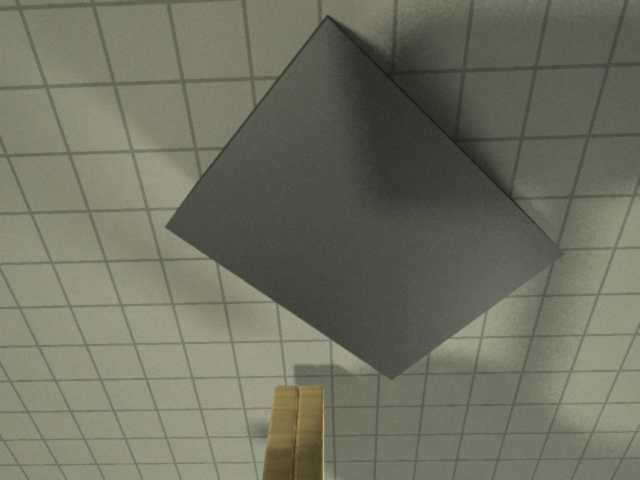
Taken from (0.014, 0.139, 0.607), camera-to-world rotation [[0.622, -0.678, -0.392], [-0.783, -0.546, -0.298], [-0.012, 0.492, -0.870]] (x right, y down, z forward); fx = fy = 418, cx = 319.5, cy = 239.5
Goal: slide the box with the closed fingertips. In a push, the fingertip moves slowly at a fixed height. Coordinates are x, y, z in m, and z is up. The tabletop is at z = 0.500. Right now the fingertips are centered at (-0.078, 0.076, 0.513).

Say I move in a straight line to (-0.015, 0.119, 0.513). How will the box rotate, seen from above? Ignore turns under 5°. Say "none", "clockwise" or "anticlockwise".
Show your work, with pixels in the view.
The push goes from (299, 395) to (315, 171).
In the view, it goes mostly up.
The center of mass is at (362, 215).
The push's line passes left of the center of mass.
Pushing up, left of the center of mass, turns it clockwise.
Answer: clockwise
